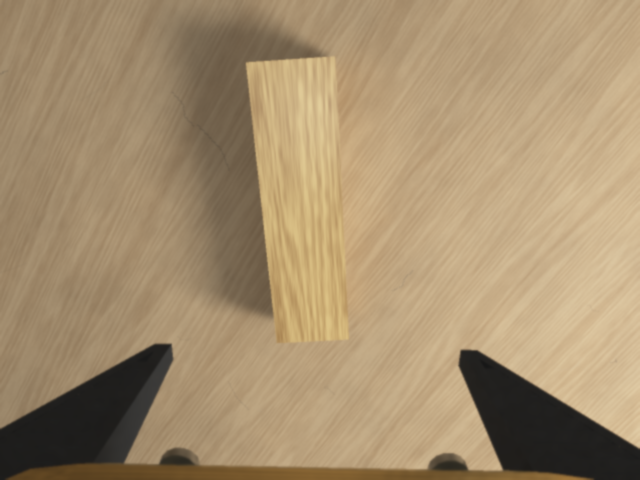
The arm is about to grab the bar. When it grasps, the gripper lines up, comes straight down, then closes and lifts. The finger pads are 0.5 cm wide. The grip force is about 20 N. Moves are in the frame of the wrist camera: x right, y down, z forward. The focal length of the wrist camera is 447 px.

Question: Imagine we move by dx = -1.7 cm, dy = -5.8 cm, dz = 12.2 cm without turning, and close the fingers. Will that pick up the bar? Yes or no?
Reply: Yes

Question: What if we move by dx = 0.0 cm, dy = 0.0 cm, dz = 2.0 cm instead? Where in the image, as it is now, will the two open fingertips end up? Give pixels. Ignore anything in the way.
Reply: [195, 334] and [437, 339]

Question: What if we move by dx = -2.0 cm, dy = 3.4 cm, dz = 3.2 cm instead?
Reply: [143, 431] and [365, 436]
